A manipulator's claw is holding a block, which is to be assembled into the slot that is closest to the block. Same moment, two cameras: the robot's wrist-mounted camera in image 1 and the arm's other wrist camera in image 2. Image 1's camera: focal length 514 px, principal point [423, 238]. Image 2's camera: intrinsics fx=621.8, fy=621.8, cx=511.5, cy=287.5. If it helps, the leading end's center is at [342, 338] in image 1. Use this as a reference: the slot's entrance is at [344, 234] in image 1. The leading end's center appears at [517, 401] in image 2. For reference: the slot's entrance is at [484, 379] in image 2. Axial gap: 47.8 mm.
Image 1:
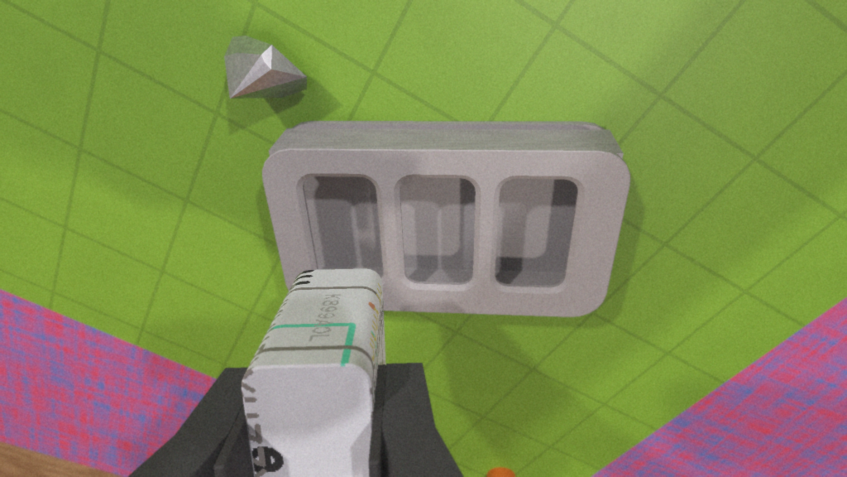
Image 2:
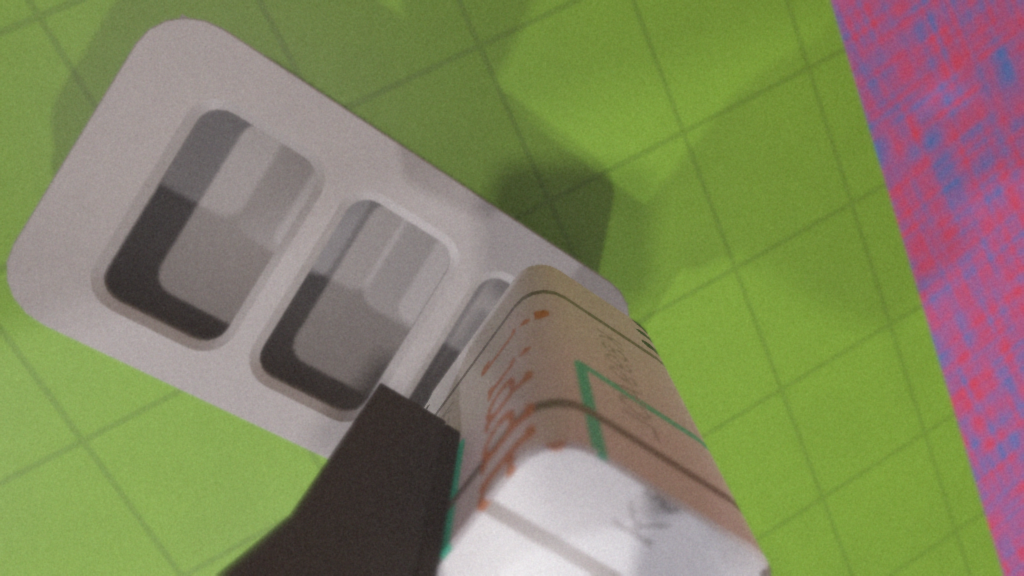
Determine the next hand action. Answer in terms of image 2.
Swing the block's tail end 14° right and 9° toward the top of the picture, pivoting on its leading end. Shift the block 3.4 mm right and 11.2 mm toward the bottom of the picture. Then guide it straight in.
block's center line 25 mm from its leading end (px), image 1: [331, 385]
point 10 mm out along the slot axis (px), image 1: [338, 249]
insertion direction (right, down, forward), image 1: [0.08, -0.55, 0.83]
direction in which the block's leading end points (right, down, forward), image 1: [-0.03, -0.31, 0.95]
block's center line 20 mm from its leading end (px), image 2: [517, 469]
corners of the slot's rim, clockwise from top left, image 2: [489, 271], [577, 325], [479, 483], [386, 437]
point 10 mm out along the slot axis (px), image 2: [492, 392]
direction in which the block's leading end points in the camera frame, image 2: [0.01, -0.31, 0.95]
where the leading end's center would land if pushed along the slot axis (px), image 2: [470, 337]
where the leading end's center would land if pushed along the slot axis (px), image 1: [368, 251]
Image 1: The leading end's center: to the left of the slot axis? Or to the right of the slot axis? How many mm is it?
11.0 mm right
